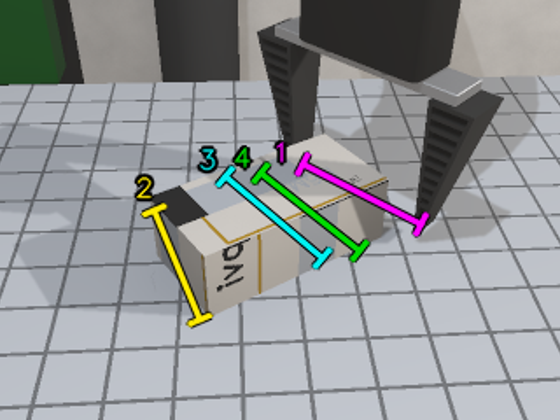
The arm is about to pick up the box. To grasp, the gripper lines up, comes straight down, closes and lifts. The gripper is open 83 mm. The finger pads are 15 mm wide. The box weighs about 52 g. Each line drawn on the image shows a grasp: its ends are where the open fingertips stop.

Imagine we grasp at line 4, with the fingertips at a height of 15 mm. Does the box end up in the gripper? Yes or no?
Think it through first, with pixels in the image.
Open fingertips: (260, 173) and (359, 250)
Way in: clear.
The fingers overlap it by 23 mm from their tips.
Width at the pads: 53 mm
Once gripped, the pads press on it head-on.
Weight: about 52 g
Center of mass: (271, 217), 22 mm horizontally from the middle of where it's gripped
The pads can hold that.
Answer: Yes
